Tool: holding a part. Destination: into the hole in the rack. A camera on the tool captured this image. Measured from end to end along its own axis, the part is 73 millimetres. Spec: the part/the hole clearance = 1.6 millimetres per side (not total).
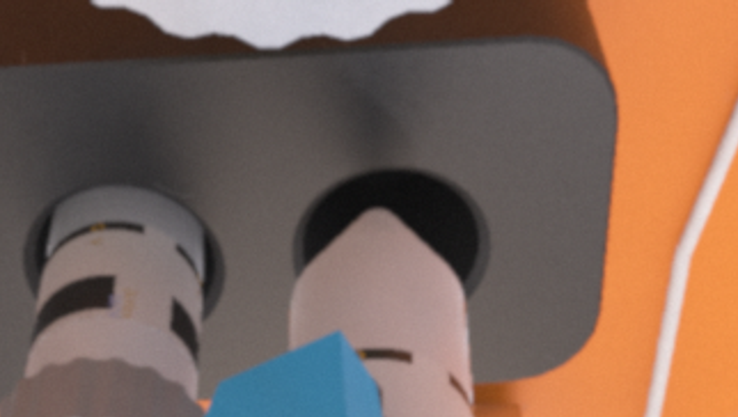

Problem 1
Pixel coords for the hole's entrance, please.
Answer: (391, 253)
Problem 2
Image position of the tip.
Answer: (377, 227)
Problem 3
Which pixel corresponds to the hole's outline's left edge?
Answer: (302, 261)
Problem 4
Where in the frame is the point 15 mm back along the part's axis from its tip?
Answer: (377, 301)
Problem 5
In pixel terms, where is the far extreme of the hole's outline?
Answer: (398, 323)
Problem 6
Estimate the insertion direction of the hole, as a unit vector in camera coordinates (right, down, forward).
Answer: [-0.05, -0.73, 0.68]
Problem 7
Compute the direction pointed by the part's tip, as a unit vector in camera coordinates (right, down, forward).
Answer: [0.00, -0.70, 0.71]
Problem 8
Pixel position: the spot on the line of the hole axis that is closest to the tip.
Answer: (394, 278)
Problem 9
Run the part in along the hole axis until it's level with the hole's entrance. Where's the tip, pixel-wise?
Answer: (375, 201)
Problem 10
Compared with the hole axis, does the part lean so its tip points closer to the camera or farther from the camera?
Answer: farther
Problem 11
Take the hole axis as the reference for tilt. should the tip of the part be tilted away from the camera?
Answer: no
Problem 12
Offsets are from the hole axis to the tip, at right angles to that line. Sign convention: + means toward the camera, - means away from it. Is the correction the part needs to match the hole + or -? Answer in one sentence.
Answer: The correction is -.
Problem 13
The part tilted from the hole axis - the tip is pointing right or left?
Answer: right
